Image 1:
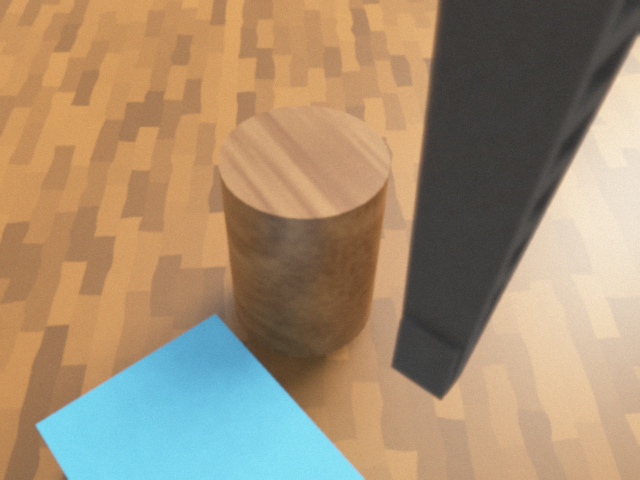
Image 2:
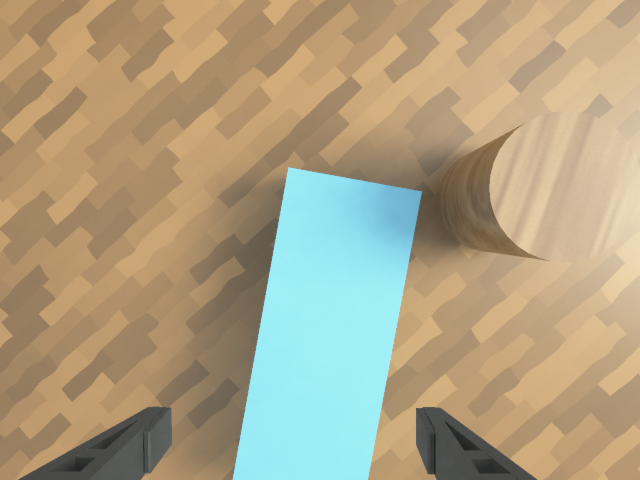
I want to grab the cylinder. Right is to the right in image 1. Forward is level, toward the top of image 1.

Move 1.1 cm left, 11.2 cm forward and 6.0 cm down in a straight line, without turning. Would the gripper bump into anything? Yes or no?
Yes
